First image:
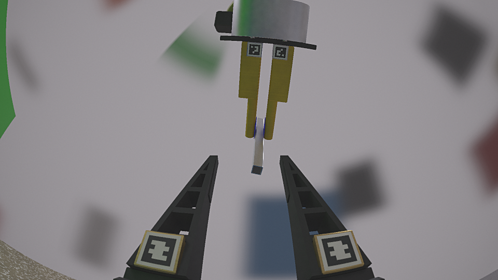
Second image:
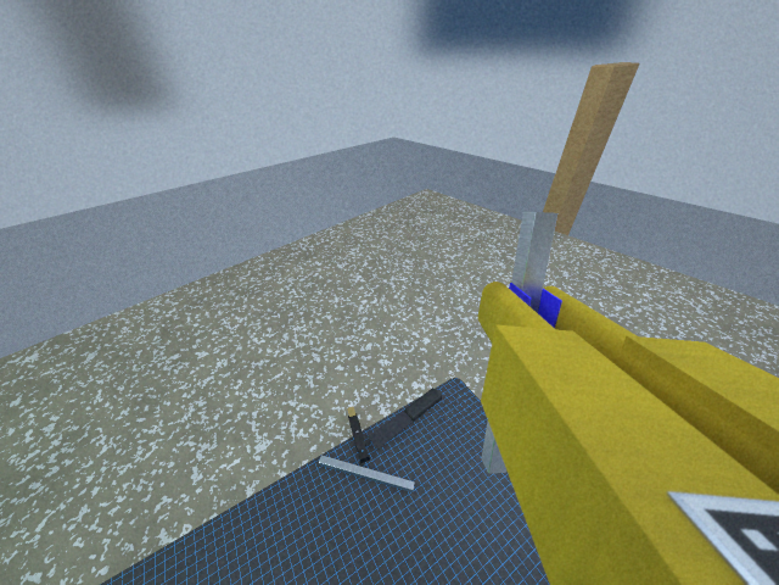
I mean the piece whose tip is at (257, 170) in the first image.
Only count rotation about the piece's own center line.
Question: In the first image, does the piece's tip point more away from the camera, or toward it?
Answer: Toward
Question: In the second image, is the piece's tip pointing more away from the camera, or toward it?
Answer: Away
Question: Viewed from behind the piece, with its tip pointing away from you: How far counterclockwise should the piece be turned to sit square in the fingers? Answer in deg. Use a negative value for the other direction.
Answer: -7.8
